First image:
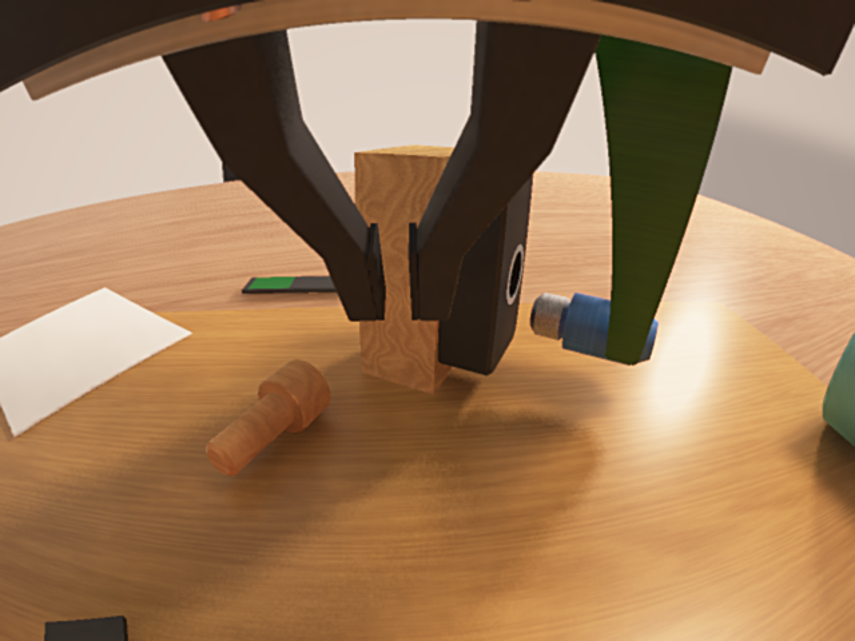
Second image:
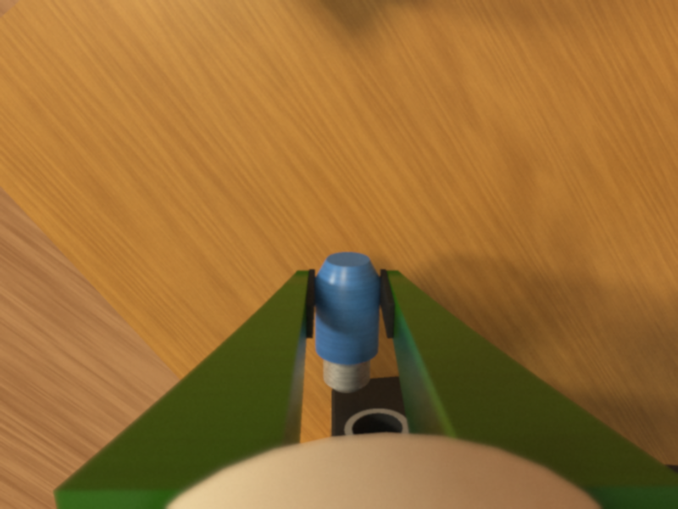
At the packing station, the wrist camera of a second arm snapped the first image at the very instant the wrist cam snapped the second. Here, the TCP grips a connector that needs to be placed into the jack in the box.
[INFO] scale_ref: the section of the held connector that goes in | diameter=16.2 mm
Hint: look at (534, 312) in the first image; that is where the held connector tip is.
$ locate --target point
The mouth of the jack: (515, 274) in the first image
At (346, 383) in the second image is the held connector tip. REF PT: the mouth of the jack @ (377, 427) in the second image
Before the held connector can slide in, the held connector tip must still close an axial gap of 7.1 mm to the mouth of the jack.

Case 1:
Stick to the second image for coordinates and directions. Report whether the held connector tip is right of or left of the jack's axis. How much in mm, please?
9.2 mm left
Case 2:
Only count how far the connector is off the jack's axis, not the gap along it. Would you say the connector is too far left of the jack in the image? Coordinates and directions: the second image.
Yes
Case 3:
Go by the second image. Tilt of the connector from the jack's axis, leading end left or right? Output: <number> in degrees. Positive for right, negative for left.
-5
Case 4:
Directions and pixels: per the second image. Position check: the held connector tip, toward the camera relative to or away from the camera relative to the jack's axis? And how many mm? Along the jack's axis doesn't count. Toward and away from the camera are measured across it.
16.7 mm away
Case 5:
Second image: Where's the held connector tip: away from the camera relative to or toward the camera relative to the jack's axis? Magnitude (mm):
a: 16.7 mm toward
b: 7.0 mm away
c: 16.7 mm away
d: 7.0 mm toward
c
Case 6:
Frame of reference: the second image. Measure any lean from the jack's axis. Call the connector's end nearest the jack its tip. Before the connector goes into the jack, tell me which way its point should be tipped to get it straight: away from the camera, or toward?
Toward
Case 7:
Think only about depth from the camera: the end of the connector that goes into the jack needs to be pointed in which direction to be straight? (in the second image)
Toward the camera
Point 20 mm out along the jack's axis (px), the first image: (571, 286)
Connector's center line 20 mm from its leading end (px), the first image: (585, 324)
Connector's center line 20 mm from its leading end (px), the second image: (347, 332)
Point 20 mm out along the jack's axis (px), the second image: (373, 373)
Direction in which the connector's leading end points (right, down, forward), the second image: [-0.01, 0.94, 0.34]
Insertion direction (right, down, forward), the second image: [0.08, 0.95, 0.31]
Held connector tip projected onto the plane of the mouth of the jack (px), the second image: (348, 400)
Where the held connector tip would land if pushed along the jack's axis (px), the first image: (516, 308)
